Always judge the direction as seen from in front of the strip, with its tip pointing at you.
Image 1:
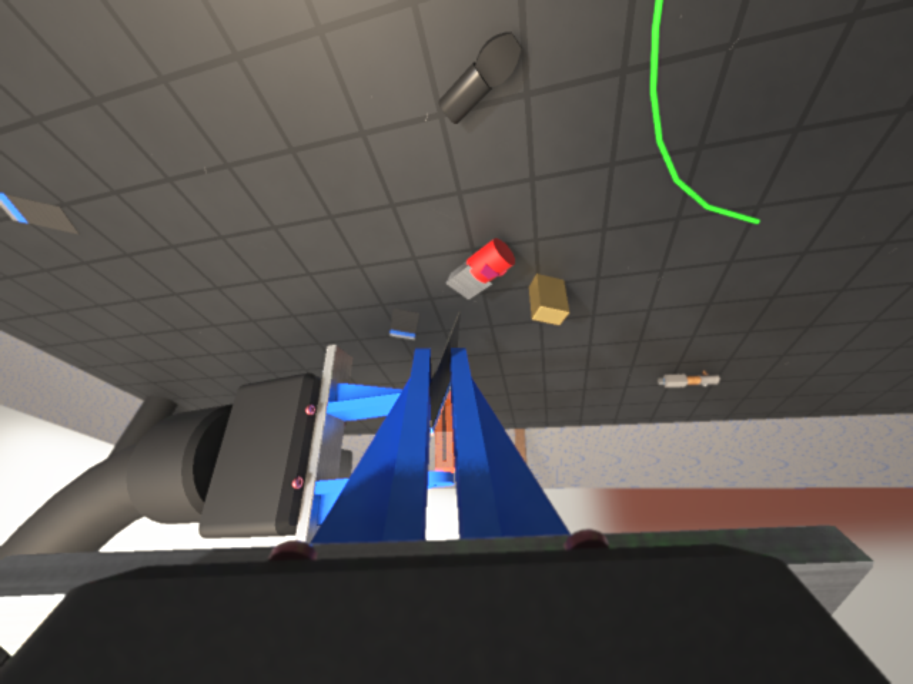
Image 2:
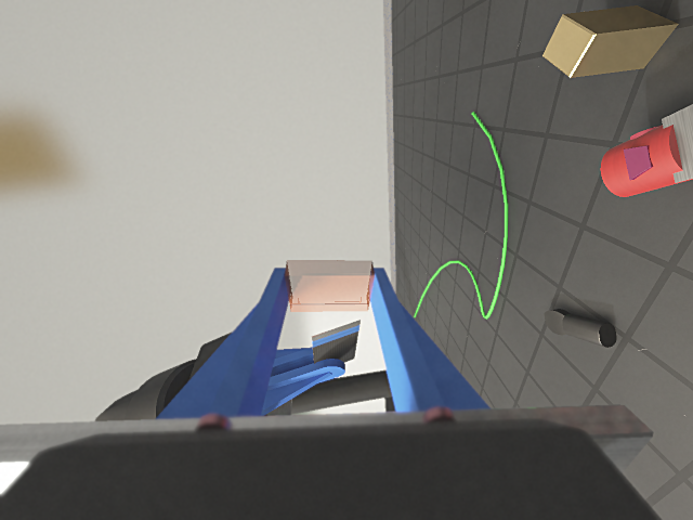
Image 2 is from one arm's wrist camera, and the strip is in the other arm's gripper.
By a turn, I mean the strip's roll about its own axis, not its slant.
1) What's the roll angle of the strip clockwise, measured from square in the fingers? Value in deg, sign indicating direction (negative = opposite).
-20
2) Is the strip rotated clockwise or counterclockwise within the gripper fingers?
Counterclockwise
